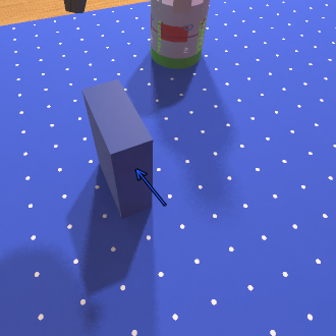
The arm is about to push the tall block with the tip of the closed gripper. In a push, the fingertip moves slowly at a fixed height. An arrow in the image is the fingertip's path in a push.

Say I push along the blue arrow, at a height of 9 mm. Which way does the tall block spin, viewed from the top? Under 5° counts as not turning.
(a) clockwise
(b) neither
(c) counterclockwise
b
